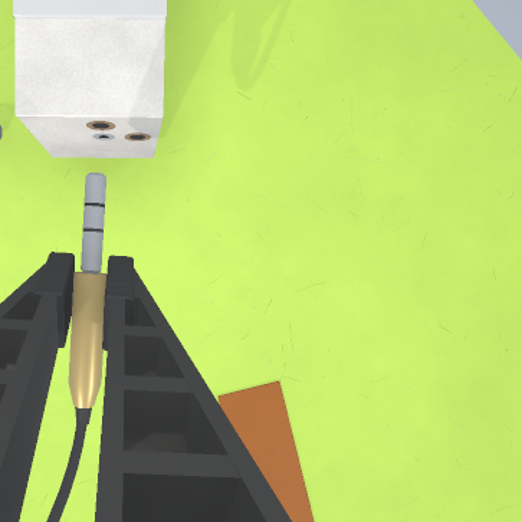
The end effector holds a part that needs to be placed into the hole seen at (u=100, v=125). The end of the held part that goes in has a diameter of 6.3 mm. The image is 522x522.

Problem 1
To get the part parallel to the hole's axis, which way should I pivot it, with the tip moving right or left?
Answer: Left
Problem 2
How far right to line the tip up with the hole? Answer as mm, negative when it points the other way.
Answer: 1.4
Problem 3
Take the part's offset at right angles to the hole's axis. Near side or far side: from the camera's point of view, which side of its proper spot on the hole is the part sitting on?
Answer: Near side
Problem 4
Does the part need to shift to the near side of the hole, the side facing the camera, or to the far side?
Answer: far
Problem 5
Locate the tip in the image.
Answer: [96, 173]
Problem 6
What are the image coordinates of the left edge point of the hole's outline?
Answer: [92, 125]
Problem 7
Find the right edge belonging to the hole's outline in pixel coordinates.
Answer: [109, 126]
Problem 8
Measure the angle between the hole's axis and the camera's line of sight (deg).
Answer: 72.2 degrees
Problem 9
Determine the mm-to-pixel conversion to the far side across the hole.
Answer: 0.9
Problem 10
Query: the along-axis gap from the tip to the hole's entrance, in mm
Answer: 24.1 mm
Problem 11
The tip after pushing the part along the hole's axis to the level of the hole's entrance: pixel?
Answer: [97, 91]
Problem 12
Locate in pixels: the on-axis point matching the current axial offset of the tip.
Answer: [100, 189]
